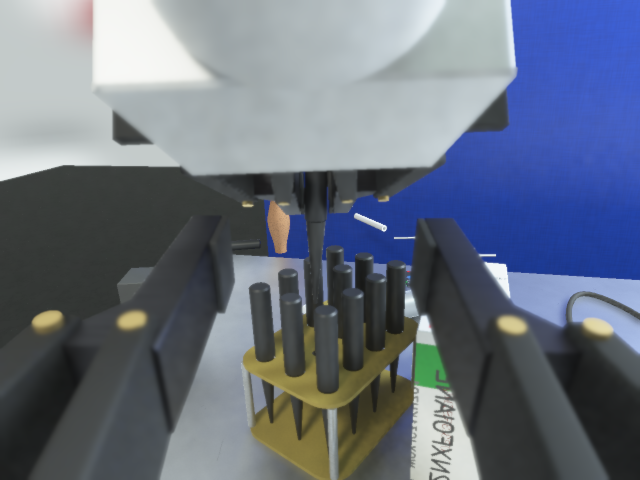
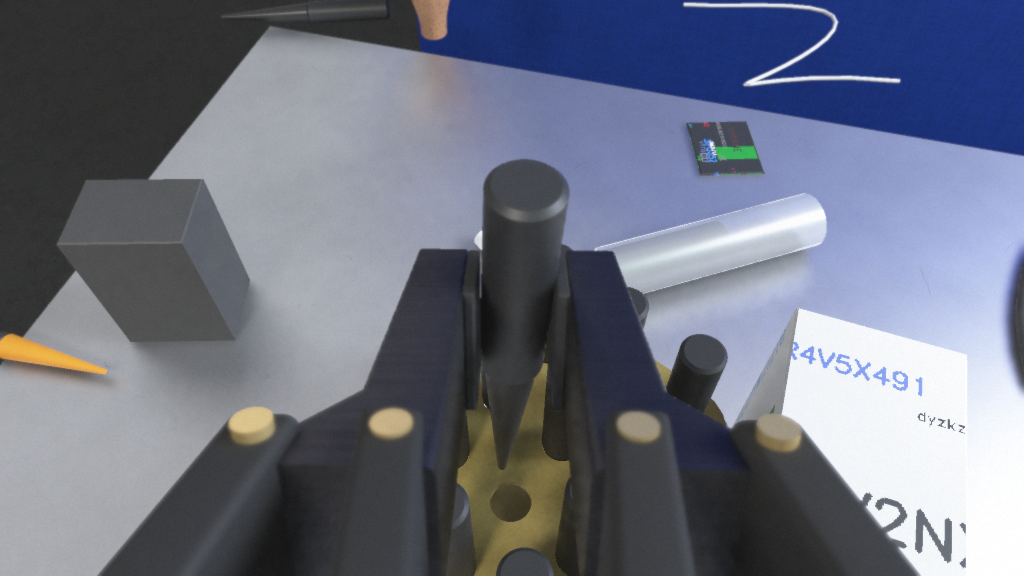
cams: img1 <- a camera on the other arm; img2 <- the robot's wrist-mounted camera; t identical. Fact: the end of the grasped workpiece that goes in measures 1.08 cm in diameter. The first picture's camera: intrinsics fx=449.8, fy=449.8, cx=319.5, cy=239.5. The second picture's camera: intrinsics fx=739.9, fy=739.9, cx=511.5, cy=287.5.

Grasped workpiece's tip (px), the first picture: [315, 303]
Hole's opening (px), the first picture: [321, 351]
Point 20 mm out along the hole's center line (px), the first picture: [319, 322]
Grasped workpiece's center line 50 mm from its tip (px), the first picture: [315, 220]
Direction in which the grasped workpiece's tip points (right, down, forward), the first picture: [-0.01, 0.94, 0.35]
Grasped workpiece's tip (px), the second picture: [502, 465]
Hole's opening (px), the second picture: [510, 501]
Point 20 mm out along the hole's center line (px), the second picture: [510, 473]
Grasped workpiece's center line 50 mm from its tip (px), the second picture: [511, 360]
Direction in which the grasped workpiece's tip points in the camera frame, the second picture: [-0.05, 0.60, 0.80]
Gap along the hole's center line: 35.9 mm
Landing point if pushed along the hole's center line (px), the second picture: [503, 516]
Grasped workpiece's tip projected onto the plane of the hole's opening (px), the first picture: [317, 355]

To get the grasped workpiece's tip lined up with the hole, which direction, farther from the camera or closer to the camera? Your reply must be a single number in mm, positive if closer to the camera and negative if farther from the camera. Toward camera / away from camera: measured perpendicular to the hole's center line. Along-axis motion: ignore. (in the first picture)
-4.5

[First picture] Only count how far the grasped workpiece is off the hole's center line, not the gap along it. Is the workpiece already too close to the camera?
Yes

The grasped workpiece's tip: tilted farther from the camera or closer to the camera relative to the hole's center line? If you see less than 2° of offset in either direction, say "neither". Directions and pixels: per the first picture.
neither

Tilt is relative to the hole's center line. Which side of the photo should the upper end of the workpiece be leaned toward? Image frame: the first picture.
The left.
